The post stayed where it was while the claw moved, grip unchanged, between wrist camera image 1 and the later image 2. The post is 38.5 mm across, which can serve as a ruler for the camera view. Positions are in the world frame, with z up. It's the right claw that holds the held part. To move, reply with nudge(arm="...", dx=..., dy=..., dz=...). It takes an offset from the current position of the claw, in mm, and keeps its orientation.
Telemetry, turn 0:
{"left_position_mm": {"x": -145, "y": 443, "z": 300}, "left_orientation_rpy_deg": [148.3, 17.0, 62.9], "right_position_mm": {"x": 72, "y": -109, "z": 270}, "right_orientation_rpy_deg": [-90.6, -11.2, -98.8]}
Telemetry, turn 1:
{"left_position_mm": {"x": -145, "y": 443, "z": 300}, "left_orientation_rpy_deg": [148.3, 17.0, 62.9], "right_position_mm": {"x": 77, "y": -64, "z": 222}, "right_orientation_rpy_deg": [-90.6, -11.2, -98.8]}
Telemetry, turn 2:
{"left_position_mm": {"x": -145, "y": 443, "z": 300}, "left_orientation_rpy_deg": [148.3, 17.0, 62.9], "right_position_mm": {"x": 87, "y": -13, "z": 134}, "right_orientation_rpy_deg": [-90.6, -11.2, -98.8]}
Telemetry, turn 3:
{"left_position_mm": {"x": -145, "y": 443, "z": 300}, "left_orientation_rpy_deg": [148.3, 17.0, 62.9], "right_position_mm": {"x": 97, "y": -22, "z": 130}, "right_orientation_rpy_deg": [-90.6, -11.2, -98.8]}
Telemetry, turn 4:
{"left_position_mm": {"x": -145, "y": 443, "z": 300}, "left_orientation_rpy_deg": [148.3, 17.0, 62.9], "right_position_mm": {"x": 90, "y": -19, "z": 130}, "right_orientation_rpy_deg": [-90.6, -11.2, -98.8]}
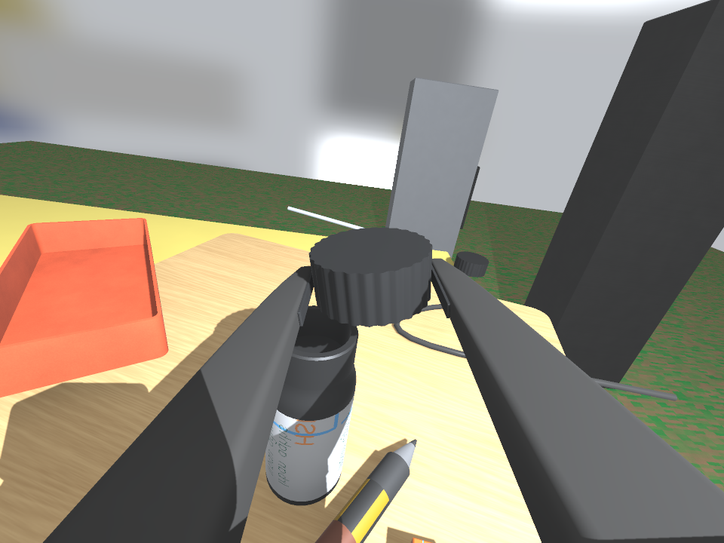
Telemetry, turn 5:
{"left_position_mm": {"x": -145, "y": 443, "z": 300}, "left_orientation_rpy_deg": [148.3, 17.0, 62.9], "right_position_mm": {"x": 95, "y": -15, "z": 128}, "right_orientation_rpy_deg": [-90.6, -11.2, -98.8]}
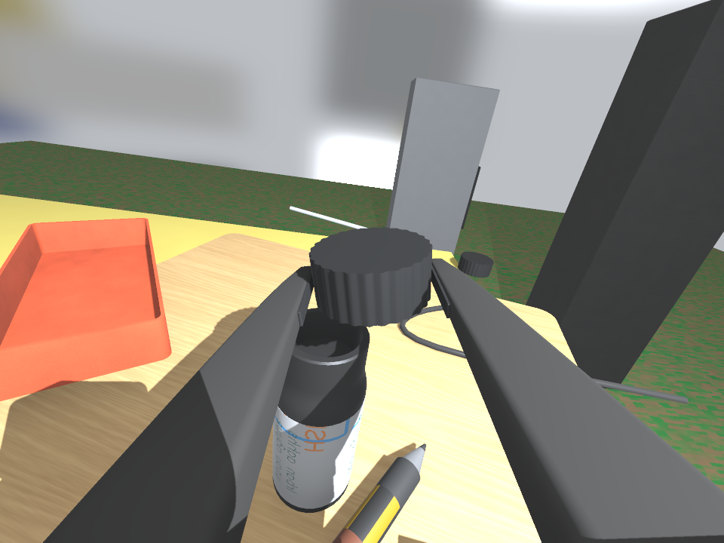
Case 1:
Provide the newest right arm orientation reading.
[-90.6, -11.2, -98.8]
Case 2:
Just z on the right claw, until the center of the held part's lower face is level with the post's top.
nudge(arm="right", dx=0, dy=0, dz=-22)
